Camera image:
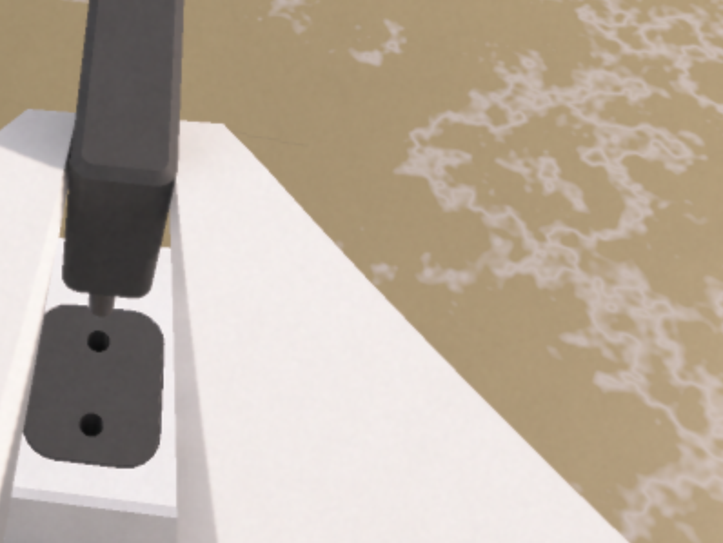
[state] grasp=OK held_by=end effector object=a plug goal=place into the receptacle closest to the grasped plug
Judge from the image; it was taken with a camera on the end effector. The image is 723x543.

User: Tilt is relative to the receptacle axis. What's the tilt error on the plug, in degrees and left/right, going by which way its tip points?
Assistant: 2° left
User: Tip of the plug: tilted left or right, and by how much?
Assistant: Left by 2°
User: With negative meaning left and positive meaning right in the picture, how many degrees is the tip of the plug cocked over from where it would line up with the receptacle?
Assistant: -2°
